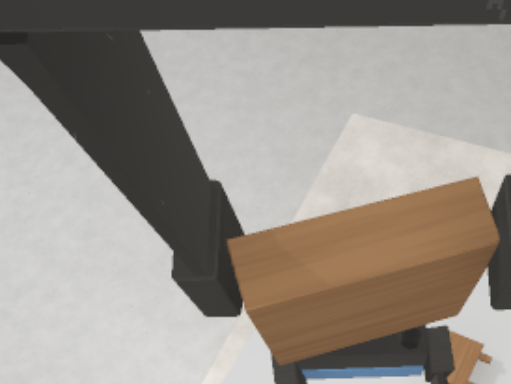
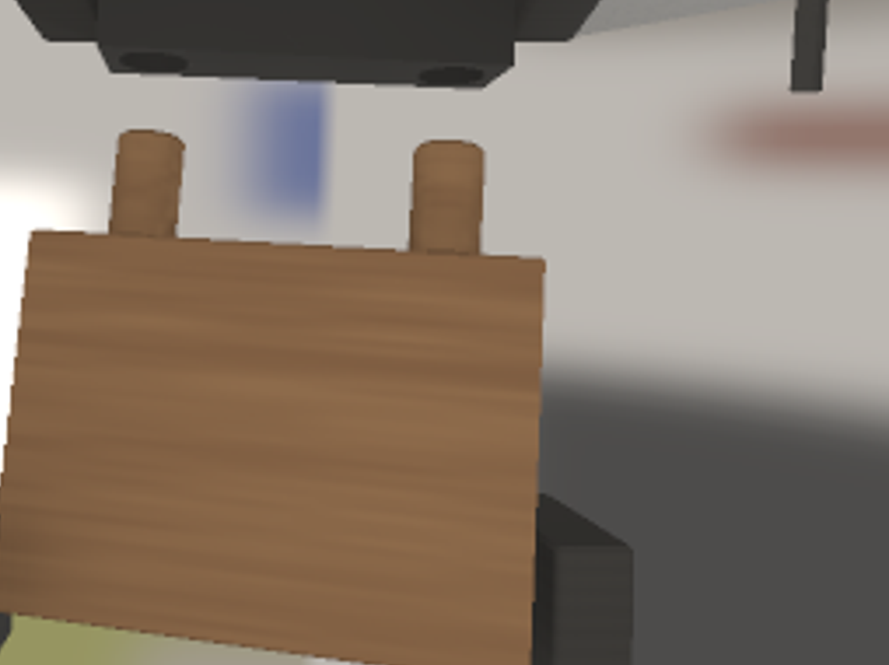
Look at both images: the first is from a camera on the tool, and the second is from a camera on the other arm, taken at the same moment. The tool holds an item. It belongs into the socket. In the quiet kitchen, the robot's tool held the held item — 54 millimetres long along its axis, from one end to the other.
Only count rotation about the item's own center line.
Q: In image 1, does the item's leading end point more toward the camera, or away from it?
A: away

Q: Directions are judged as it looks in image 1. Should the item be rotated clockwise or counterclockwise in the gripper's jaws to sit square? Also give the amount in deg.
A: clockwise, 16 degrees
